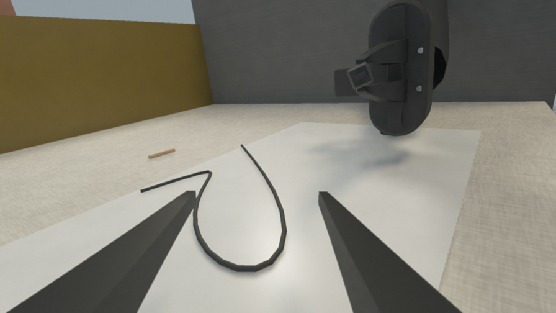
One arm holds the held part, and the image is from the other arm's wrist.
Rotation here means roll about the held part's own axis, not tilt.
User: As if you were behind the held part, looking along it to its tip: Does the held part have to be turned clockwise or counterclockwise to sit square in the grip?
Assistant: Counterclockwise

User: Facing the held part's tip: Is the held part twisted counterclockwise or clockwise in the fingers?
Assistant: Counterclockwise

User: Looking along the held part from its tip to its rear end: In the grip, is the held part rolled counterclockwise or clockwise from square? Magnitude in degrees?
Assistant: Counterclockwise, 21°

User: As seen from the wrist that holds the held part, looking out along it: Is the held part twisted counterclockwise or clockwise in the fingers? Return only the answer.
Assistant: Clockwise
